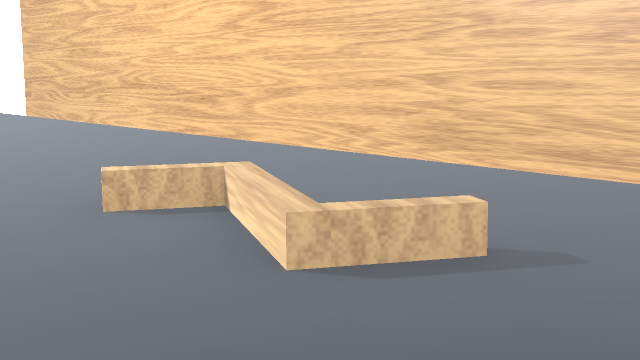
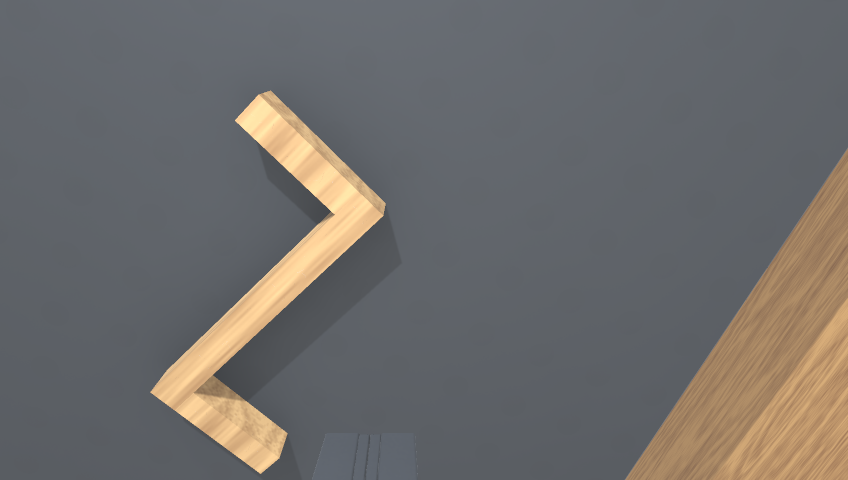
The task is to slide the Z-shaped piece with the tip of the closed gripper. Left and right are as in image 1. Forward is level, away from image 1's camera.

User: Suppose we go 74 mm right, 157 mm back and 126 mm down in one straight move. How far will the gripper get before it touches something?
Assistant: All the way
